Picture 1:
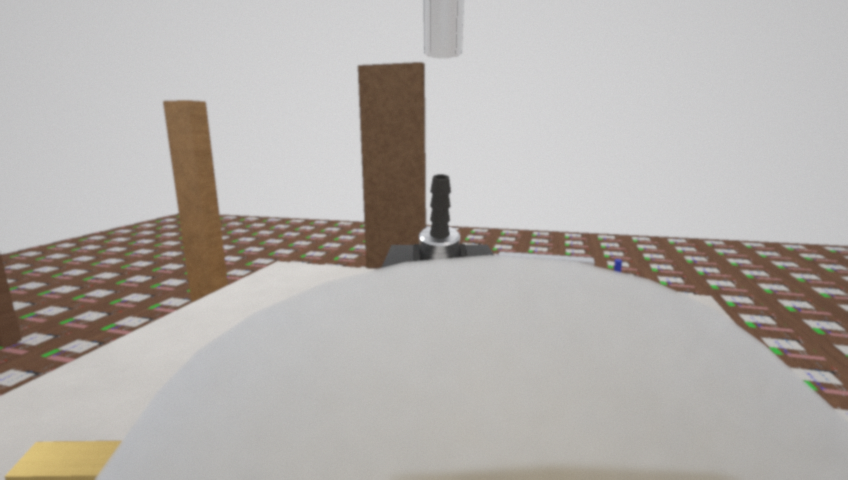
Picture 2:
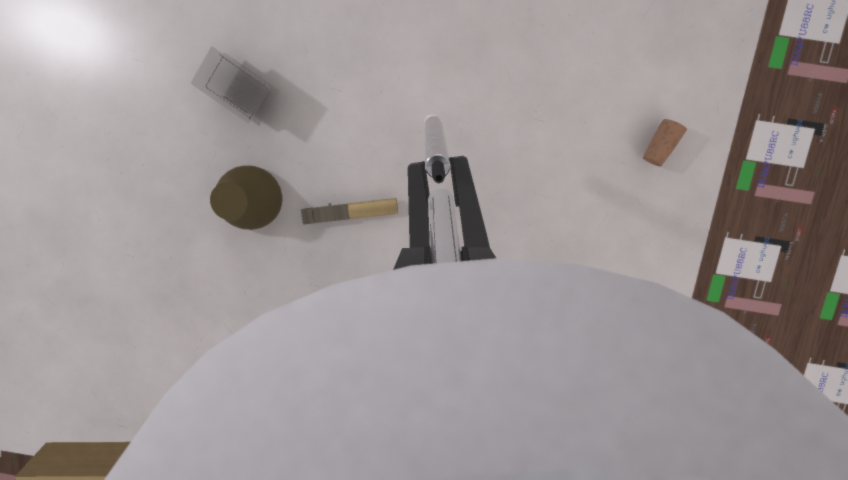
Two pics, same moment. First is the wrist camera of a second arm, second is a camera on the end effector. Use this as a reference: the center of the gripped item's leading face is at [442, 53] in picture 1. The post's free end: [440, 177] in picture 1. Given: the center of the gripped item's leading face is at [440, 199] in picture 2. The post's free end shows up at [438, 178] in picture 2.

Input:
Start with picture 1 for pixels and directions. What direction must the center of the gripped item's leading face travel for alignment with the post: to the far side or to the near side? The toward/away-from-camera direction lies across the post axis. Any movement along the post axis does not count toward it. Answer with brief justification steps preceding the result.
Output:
Picture 1: leading end at [442, 53], post at [440, 177]
Picture 2: leading end at [440, 199], post at [438, 178]
Let g be the gap along the axis, d the offset away from picture 1's camera, and s the offset to the right in picture 1
s ≈ -0.1 mm
In picture 1 it looks 28.4 mm out along the axis: 0.93 g + 0.37 d = 28.4
In picture 2 it looks 7.4 mm out along the axis: 0.3 g - 0.95 d + 0.02 s = 7.4
Solving: g = 29.9 mm, d = 1.6 mm
Final answer: Near side
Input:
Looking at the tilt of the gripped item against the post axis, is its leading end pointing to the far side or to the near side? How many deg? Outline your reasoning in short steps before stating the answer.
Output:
If it were straight, the gripped item would be seen about 83° from end-on
It's seen about 74° from end-on
Its back end leans 83 - 74 = 9° to the near side, so its leading end points to the far side
Final answer: Far side, 9 degrees
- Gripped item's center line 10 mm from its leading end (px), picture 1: [443, 5]
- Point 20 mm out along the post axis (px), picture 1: [442, 98]
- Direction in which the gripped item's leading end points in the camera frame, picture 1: [0.01, 0.79, 0.62]
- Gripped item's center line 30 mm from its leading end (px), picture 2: [445, 248]
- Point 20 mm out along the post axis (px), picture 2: [440, 194]
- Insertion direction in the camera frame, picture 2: [0.00, -0.42, 0.91]
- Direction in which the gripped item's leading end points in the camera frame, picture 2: [-0.01, -0.55, 0.84]
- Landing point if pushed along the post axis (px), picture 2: [438, 174]
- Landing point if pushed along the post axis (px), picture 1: [440, 174]
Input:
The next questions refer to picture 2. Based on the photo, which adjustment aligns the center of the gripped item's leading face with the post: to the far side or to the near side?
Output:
Far side
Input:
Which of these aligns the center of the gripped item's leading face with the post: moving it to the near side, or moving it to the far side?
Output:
Far side
